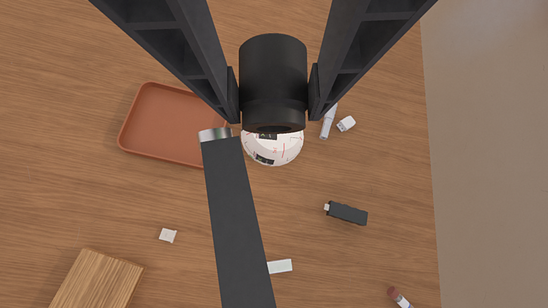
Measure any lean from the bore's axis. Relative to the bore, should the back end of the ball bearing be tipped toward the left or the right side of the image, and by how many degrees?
Toward the left side, 10.2 degrees
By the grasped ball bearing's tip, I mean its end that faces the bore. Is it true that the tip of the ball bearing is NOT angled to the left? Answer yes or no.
no
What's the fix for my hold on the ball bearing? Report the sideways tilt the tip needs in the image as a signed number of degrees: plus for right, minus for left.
10.2°
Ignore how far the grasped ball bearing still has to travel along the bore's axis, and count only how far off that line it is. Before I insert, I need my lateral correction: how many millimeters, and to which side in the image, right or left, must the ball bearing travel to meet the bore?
27.9 mm, right
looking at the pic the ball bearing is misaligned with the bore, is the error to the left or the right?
to the left
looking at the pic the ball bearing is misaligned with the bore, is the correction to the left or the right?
to the right
